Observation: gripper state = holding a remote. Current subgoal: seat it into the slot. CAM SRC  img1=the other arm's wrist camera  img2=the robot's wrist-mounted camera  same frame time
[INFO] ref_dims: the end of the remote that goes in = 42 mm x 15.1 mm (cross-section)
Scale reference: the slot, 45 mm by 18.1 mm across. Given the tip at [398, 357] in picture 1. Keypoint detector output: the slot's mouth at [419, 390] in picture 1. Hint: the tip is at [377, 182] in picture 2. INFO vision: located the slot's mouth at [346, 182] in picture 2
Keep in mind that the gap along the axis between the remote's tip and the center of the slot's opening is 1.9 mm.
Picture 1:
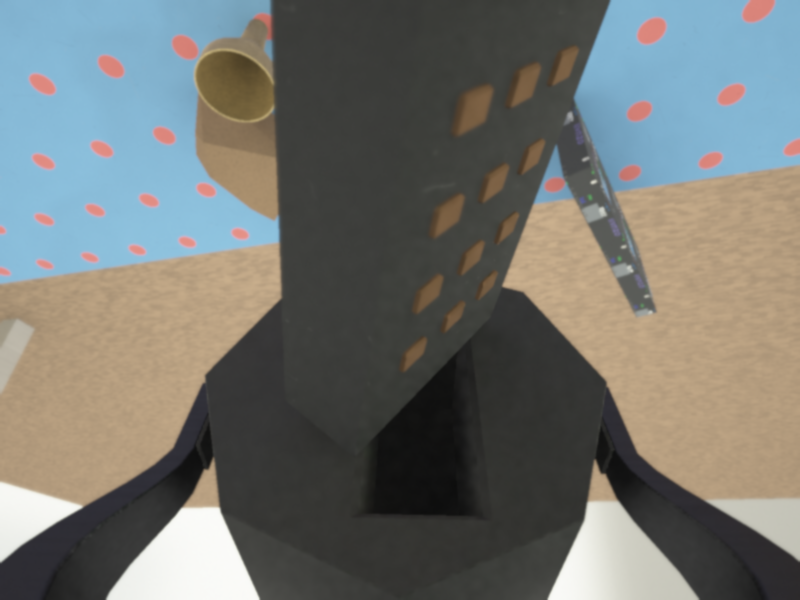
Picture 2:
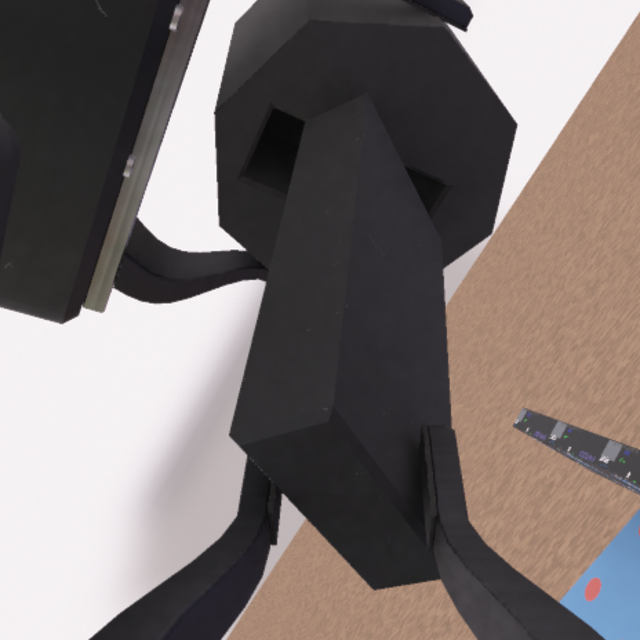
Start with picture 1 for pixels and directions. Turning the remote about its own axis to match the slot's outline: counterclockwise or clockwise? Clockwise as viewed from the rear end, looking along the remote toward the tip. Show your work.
Across its tip, its midline runs from [372, 339] to [426, 377]
Matched to the slot, that would run from [364, 353] to [432, 361]
So it's rolled about 36° clockwise
Answer: Counterclockwise
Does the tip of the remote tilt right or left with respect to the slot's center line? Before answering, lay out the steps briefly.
Tip at [398, 357]
50 mm back along its center line: [456, 87]
If it were straight, that would be at [397, 71]
The difference has a component of 58.5 px right
At about 8.35 px/mm, that's 58.5 / 8.35 = 7.0 mm
Its rear end leans asin(7.0 / 50) = 8° that way, so its tip points left
Answer: Left
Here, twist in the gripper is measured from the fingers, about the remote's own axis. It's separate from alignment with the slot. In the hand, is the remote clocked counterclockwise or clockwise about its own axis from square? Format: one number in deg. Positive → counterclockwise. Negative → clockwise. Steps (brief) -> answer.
Across its tip, its midline runs from [372, 339] to [426, 377]
Square in the fingers, that would run from [384, 333] to [413, 384]
So it's rolled about 27° counterclockwise
Answer: 27
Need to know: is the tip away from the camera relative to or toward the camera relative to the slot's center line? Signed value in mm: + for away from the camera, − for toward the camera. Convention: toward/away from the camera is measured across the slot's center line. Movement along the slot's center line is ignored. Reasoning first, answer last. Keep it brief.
Picture 1: tip at [398, 357], slot at [419, 390]
Picture 2: tip at [377, 182], slot at [346, 182]
Let g be the gap along the axis, d the offset away from picture 1's camera, and s the offset to the right in picture 1
s ≈ -3.9 mm
In picture 1 it looks 5.8 mm out along the axis: 0.65 g + 0.76 d + 0.03 s = 5.8
In picture 2 it looks 7.3 mm across the axis (right is positive): 0.82 d - 0.57 s = 7.3
Solving: g = 1.9 mm, d = 6.2 mm
Answer: 6.2
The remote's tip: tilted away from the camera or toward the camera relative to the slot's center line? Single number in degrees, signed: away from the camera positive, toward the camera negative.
5
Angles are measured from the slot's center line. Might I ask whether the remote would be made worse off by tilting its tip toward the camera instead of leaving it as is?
No
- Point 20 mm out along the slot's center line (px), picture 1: [422, 304]
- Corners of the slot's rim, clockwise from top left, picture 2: [273, 108], [447, 187], [409, 247], [242, 178]
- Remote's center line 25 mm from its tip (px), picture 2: [373, 245]
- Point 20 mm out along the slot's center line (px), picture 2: [352, 224]
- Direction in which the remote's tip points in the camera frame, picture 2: [0.09, -0.68, 0.73]
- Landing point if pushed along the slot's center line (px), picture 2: [376, 178]
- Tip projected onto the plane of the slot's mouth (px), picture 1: [398, 364]
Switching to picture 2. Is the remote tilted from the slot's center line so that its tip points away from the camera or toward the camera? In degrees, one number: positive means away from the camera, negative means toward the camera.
-4
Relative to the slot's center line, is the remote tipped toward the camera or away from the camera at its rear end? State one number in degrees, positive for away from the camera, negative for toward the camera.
4
